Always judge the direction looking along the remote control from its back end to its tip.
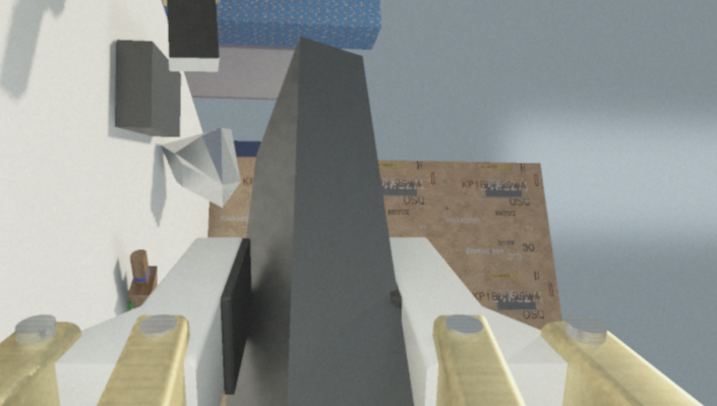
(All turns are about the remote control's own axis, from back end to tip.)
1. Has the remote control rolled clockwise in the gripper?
Yes

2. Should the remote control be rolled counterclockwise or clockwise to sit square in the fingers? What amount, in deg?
Counterclockwise, 19 degrees
